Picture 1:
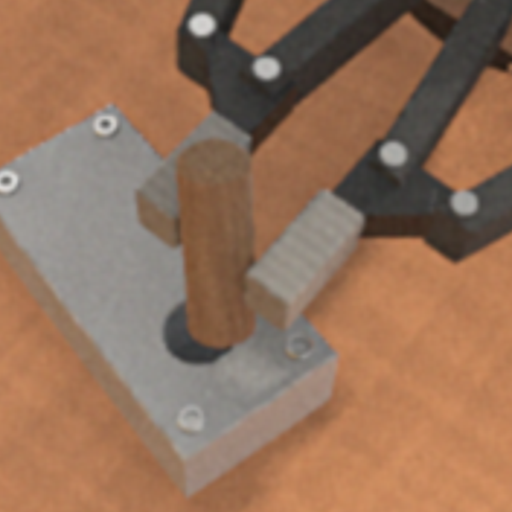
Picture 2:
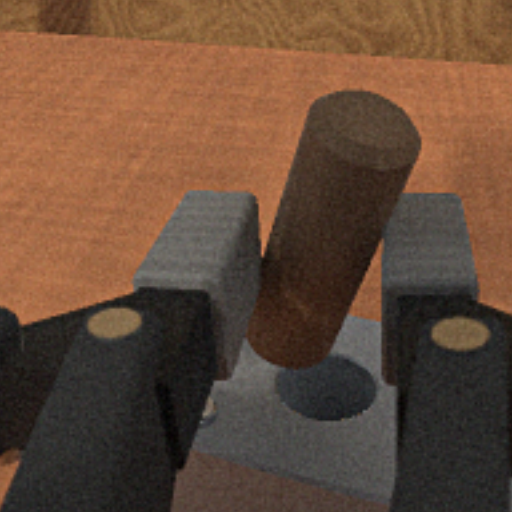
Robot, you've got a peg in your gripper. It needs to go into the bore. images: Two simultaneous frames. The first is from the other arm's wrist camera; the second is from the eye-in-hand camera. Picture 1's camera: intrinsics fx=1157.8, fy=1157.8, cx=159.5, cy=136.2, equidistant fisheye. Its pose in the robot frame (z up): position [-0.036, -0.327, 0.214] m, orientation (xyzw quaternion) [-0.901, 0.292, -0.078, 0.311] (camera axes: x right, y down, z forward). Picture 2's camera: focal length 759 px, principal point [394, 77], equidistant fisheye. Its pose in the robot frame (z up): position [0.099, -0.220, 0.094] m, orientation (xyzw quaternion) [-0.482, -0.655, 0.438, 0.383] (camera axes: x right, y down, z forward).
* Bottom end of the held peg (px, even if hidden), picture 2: [286, 337]
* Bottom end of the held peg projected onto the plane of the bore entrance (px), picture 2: [286, 379]
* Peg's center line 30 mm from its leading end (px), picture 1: [215, 196]
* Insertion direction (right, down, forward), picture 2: [-0.08, 0.94, 0.32]
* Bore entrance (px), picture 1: [199, 330]
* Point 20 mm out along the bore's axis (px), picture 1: [198, 277]
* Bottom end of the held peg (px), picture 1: [222, 329]
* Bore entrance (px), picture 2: [327, 384]

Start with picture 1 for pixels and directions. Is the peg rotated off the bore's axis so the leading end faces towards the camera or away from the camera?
Towards

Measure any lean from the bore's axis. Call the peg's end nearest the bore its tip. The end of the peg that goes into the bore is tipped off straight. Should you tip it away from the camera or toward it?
away
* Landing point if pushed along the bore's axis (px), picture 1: [222, 349]
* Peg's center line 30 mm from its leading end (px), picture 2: [347, 176]

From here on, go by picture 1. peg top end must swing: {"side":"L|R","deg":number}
{"side":"R","deg":2}

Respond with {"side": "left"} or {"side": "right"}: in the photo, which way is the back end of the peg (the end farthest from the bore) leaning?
{"side": "left"}
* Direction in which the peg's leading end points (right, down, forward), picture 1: [0.07, 0.83, 0.55]
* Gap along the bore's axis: 7.9 mm

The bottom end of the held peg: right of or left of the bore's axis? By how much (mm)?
Right, 4.2 mm

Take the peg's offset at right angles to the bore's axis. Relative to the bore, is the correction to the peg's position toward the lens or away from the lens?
Away from the lens

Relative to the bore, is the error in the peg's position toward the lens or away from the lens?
Toward the lens

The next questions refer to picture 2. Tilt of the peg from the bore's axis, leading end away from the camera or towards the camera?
Away

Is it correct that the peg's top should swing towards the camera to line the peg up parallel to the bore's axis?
No
